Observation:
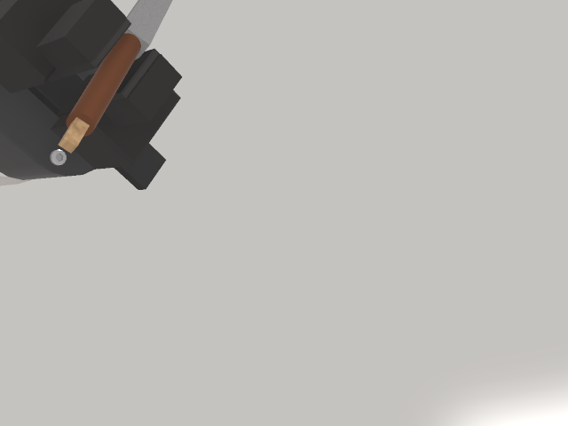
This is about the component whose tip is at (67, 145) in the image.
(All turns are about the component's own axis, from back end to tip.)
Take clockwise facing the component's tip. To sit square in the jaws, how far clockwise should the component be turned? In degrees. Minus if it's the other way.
+14.9
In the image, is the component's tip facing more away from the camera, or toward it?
Toward
